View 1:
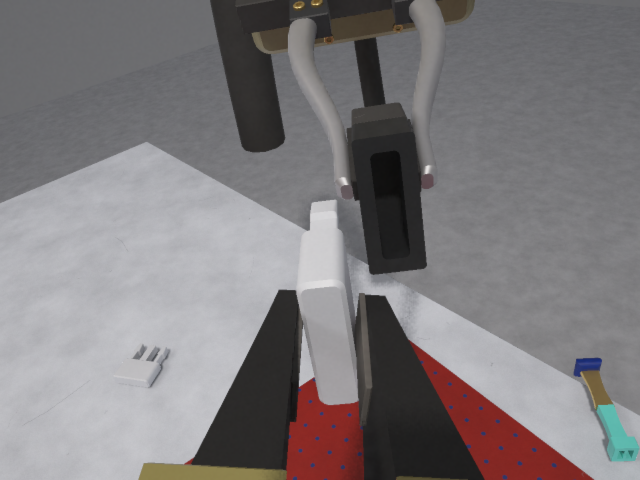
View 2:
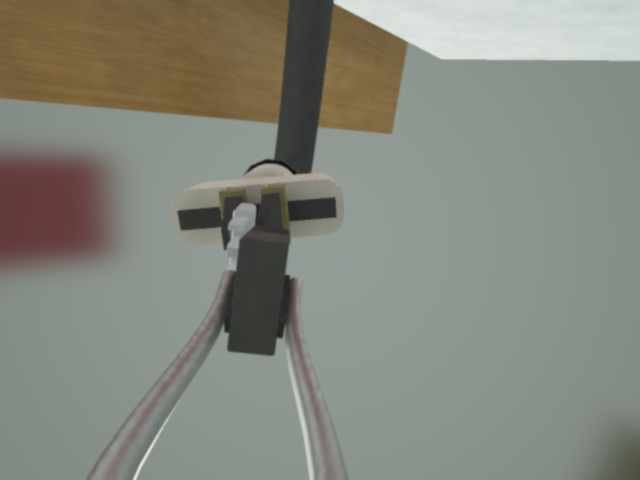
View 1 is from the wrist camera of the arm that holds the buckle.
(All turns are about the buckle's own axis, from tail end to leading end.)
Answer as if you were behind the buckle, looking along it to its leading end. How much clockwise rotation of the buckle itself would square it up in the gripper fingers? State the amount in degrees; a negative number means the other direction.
12
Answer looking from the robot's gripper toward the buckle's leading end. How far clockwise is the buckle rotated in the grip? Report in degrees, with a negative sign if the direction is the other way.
-12
